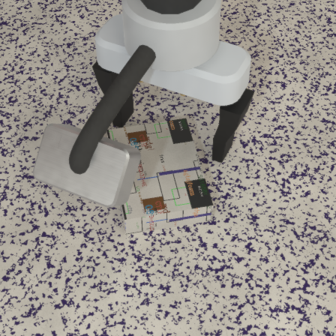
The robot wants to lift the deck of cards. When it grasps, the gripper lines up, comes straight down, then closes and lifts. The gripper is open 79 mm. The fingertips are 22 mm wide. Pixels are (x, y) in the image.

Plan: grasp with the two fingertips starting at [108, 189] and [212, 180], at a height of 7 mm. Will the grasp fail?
No.
